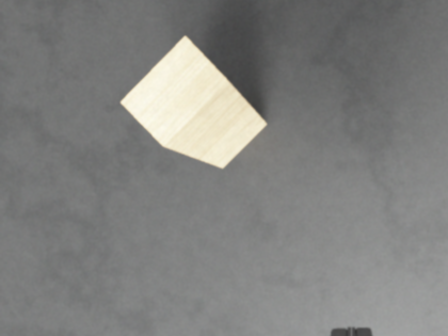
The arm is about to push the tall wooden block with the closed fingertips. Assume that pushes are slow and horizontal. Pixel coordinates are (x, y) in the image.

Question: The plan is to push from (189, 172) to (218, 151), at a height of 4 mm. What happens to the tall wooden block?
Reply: It slides, and turns counterclockwise by about 15° (seen from above).
